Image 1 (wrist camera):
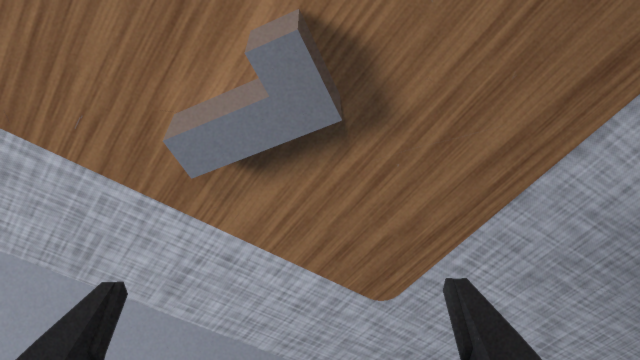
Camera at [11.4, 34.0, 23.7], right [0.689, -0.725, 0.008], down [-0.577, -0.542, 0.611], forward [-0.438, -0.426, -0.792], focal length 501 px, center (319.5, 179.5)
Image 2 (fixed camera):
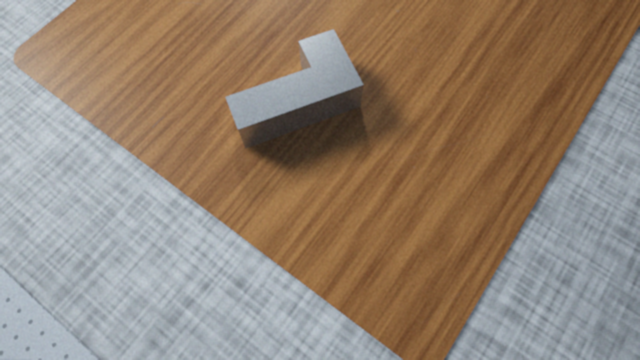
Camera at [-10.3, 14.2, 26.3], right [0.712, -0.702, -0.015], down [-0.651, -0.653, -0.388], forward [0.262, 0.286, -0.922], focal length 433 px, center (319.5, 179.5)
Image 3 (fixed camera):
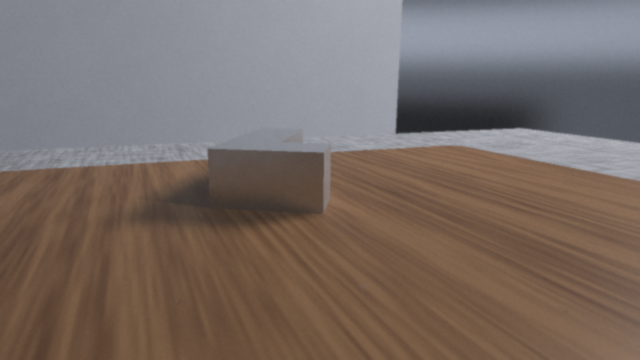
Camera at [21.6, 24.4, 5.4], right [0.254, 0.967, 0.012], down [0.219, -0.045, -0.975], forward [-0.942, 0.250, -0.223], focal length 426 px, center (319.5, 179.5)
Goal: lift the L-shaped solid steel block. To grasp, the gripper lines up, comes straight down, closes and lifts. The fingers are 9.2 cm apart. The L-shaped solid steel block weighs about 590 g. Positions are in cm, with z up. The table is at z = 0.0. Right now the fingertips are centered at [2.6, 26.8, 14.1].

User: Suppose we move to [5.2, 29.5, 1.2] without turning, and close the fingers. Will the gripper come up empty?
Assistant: Yes.
